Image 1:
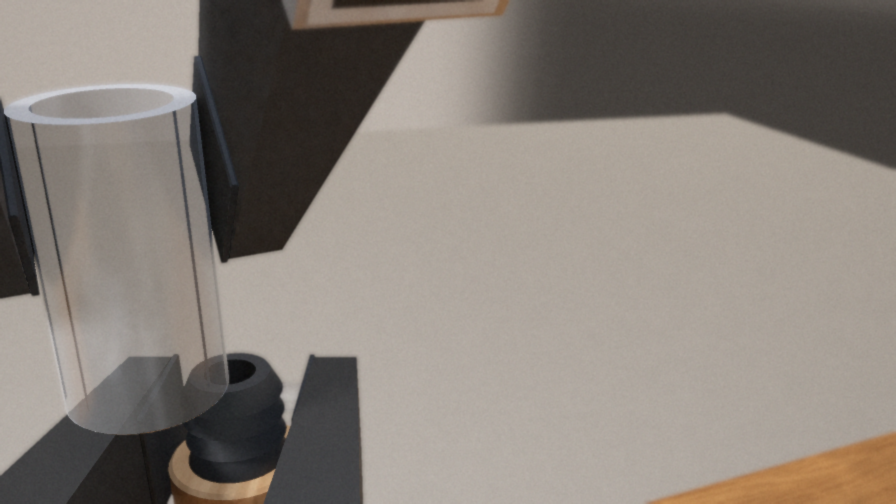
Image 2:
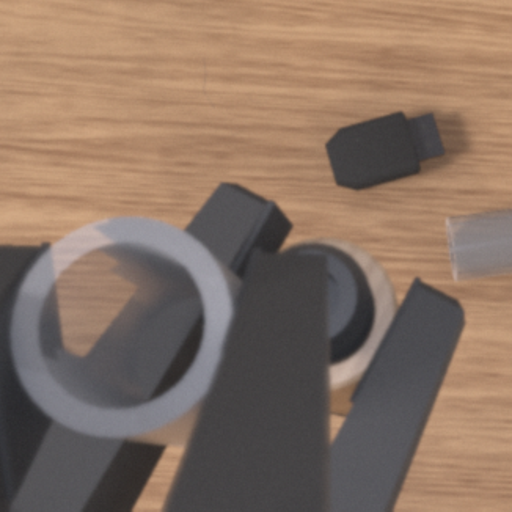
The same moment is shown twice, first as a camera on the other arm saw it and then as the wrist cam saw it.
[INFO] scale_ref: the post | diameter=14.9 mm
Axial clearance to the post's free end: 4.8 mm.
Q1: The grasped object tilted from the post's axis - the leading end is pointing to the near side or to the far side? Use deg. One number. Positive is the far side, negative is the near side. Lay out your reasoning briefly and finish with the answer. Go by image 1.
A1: Leading end at (149, 390)
30 mm back along its center line: (113, 168)
If it were straight, that would be at (115, 167)
The difference has a component of 1.0 px to the near side
At about 2.29 px/mm, that's 1.0 / 2.29 = 0.4 mm
Its rear end leans asin(0.4 / 30) = 1° that way, so its leading end points to the far side
Answer: 1

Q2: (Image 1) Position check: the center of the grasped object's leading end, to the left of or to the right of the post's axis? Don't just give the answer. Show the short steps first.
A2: Leading end at (149, 390), post at (230, 371)
Gap along the axis ≈ 4.8 mm
Pushed straight on, it lands at (154, 422)
Its miss has a component of 81.4 px left
Scale that way ≈ 7.56 px/mm
Offset = 81.4 / 7.56 = 10.8 mm
Answer: Left

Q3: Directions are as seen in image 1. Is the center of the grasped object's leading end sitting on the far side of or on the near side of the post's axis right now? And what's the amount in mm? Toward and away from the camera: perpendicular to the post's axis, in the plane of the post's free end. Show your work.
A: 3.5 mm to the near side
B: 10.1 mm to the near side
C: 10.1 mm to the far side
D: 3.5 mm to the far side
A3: Leading end at (149, 390), post at (230, 371)
Gap along the axis ≈ 4.8 mm
Pushed straight on, it lands at (154, 422)
Its miss has a component of 36.9 px to the near side
Scale that way ≈ 3.64 px/mm
Offset = 36.9 / 3.64 = 10.1 mm
Answer: B
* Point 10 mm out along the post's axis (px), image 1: (223, 310)
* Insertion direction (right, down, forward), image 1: [0.00, 0.93, 0.37]
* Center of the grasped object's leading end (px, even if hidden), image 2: (201, 360)
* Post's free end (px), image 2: (309, 296)
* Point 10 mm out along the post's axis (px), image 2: (301, 283)
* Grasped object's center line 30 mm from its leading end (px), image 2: (141, 333)
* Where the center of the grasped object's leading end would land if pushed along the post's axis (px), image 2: (208, 364)
